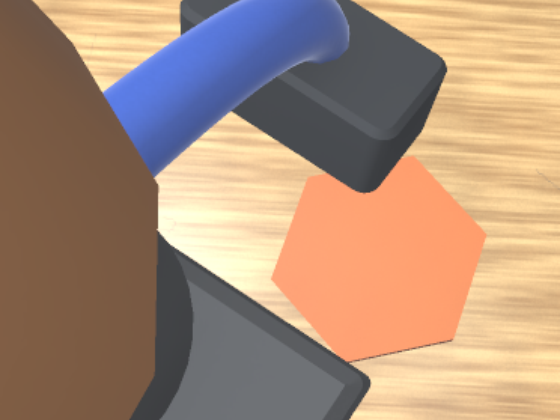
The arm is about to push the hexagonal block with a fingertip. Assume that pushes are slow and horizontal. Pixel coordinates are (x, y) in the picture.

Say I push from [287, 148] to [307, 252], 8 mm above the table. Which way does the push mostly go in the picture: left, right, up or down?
down

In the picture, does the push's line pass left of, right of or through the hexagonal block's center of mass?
Left of it

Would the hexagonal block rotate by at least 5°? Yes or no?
Yes
